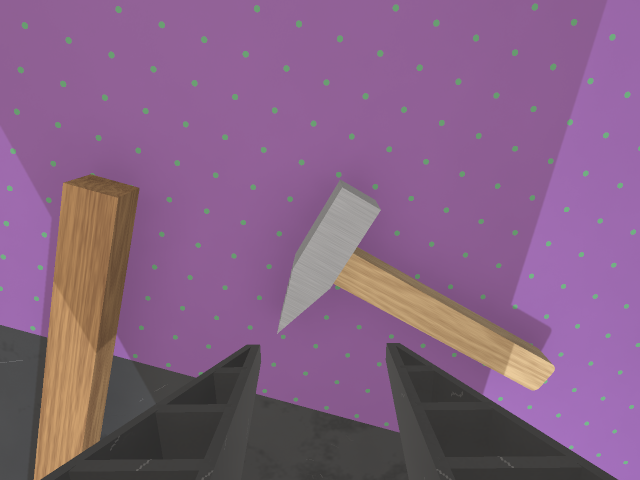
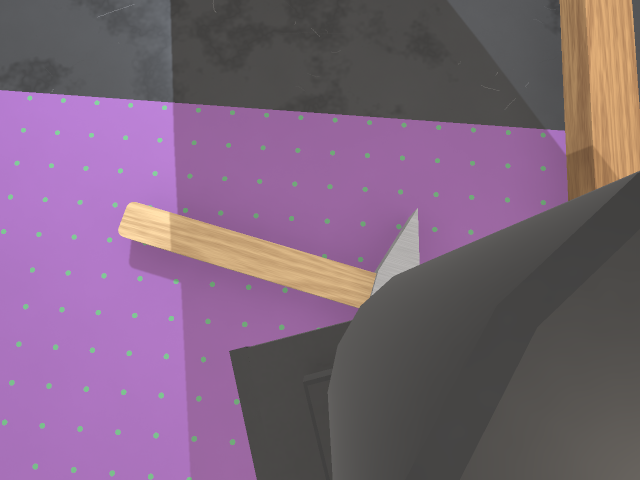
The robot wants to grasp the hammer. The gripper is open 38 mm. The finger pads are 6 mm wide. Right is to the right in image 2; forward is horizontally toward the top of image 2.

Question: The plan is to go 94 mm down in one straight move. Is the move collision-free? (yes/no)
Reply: yes
